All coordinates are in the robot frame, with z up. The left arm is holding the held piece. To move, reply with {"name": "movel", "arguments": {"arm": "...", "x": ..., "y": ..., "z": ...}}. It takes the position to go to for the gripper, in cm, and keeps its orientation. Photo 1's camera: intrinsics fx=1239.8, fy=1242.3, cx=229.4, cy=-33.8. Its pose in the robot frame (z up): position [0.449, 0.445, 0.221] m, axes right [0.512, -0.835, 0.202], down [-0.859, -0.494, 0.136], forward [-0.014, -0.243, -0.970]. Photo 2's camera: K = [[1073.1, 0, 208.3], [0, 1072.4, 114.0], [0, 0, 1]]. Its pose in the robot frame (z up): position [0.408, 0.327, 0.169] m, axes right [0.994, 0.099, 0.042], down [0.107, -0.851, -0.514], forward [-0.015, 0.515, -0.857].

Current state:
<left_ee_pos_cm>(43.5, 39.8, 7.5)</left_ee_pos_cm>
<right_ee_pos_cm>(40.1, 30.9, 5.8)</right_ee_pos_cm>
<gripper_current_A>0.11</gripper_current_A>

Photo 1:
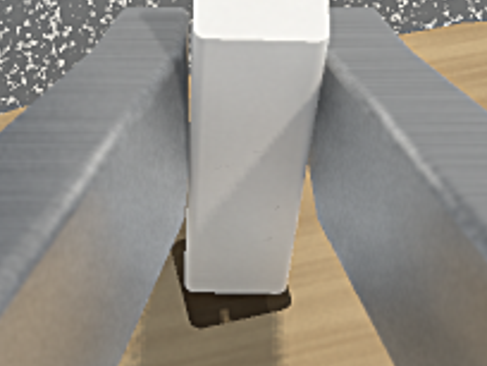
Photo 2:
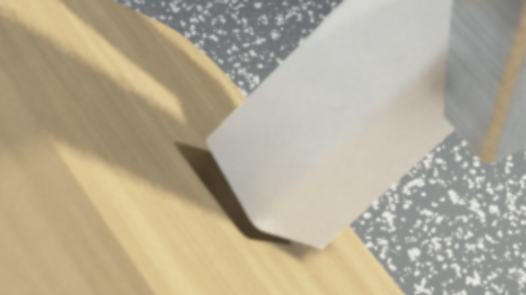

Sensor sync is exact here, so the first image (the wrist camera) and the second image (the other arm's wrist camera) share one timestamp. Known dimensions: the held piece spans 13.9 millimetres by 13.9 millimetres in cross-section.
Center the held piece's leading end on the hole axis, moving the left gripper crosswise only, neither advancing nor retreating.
{"name": "movel", "arguments": {"arm": "left", "x": 43.3, "y": 39.8, "z": 7.7}}

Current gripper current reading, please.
0.11 A
